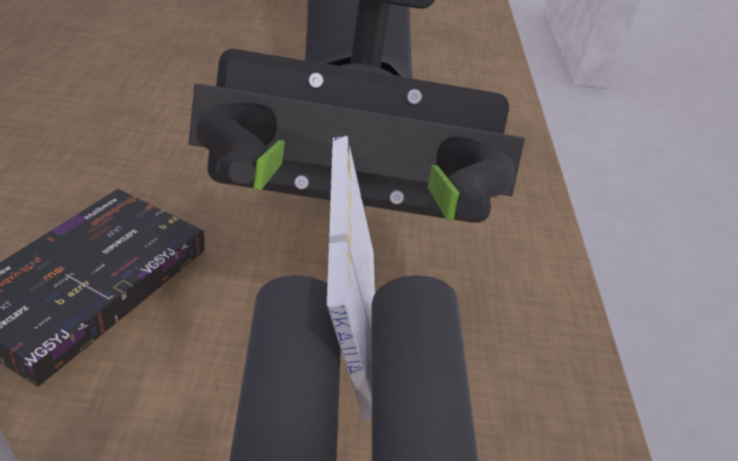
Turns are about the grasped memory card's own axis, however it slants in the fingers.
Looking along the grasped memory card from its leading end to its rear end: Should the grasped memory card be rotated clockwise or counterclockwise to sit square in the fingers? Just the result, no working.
counterclockwise
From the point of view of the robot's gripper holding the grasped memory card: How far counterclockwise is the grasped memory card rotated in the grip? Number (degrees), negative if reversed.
+9
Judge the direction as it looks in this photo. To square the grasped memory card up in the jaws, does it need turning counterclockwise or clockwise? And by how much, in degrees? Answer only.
9° clockwise
